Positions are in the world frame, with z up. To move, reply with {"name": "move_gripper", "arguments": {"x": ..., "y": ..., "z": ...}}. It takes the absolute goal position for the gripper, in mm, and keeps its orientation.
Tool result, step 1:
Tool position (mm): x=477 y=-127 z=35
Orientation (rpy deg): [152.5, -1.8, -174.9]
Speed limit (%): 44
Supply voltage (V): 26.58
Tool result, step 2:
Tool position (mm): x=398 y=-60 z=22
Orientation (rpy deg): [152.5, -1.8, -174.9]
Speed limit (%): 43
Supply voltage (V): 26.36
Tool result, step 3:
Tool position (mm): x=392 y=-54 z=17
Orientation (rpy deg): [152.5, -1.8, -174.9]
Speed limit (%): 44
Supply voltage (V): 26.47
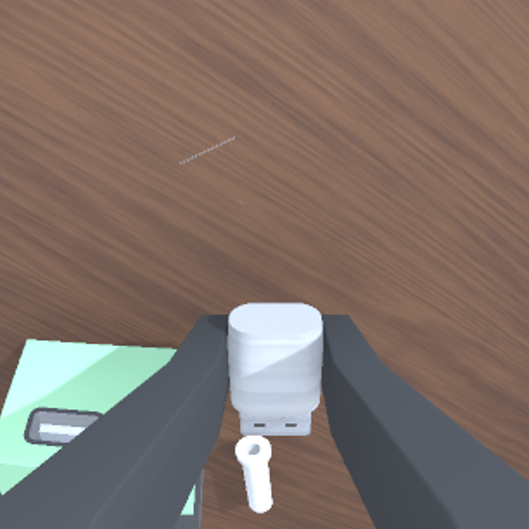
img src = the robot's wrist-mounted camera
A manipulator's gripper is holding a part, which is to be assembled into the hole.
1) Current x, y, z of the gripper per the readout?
x=392 y=-54 z=17
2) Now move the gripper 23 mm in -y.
{"name": "move_gripper", "arguments": {"x": 392, "y": -77, "z": 17}}
